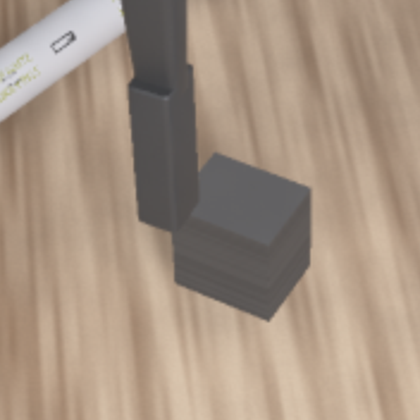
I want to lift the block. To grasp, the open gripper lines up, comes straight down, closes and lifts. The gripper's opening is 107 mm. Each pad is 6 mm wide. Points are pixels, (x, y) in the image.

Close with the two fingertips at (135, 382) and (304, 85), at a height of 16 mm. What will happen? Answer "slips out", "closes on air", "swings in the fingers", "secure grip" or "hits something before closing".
secure grip
